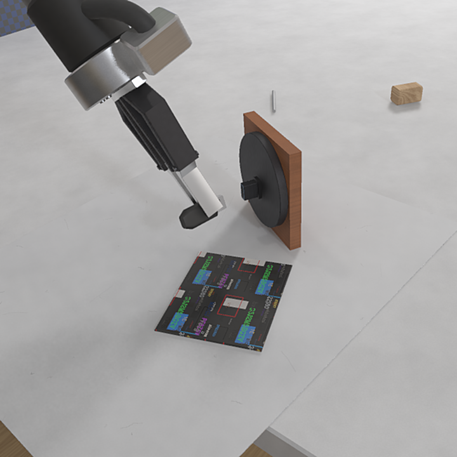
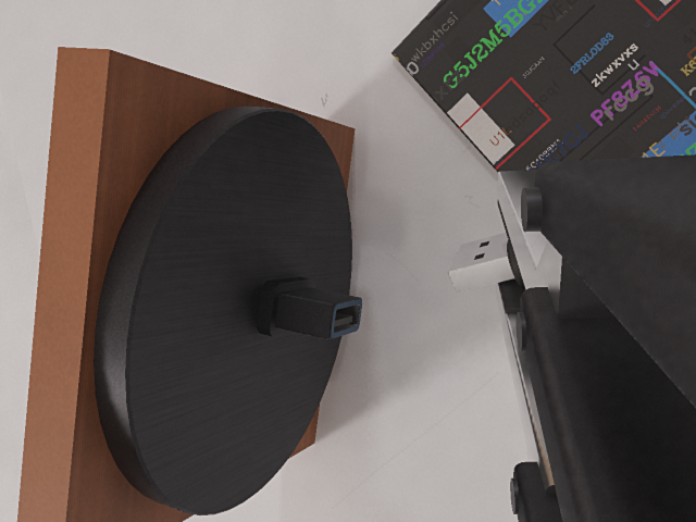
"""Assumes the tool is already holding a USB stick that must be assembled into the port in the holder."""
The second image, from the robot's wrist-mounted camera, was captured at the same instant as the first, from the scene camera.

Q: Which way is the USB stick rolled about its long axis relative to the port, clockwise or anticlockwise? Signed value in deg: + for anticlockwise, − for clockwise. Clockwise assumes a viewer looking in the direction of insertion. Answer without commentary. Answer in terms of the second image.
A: +25

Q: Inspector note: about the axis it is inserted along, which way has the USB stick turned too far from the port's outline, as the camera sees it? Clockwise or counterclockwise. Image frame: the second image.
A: counterclockwise

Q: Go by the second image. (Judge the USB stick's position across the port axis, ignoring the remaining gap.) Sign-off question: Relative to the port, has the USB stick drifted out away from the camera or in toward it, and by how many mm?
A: In toward the camera, 8.2 mm

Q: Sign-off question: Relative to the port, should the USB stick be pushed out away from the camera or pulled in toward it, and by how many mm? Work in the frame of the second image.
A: Out away from the camera, 8.2 mm

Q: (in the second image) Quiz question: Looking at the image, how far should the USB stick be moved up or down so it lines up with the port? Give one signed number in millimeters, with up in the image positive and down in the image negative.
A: -14.0 mm

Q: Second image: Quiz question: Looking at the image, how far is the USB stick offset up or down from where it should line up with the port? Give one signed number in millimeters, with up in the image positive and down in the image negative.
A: +14.0 mm

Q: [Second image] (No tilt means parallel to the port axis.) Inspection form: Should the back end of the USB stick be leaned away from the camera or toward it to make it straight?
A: The back end should be leaned 8° away from the camera.

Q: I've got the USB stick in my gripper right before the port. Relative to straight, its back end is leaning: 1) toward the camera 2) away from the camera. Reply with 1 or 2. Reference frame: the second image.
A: 1

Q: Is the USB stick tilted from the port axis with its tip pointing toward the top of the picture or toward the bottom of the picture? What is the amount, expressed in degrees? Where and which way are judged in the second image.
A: Down, 22°

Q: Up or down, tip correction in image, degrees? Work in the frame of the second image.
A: Up 22°

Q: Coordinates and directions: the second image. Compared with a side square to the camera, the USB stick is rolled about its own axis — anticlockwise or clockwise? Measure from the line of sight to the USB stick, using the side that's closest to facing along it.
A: Anticlockwise

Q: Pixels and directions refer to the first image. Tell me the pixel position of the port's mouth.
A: x=242, y=191

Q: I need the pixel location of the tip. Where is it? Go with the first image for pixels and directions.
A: x=223, y=201

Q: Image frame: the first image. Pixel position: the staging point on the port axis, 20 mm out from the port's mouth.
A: x=221, y=197

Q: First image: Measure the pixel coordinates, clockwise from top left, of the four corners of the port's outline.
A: x=240, y=184, x=243, y=187, x=243, y=199, x=241, y=196

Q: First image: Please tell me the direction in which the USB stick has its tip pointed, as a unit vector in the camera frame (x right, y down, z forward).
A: [0.70, -0.40, 0.59]

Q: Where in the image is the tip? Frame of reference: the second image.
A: x=458, y=267

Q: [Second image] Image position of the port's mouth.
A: x=347, y=318

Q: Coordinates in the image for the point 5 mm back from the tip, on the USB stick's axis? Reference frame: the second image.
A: x=482, y=261

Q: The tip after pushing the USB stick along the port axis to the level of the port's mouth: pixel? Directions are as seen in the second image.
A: x=344, y=248

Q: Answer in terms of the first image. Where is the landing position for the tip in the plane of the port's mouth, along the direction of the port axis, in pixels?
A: x=249, y=193
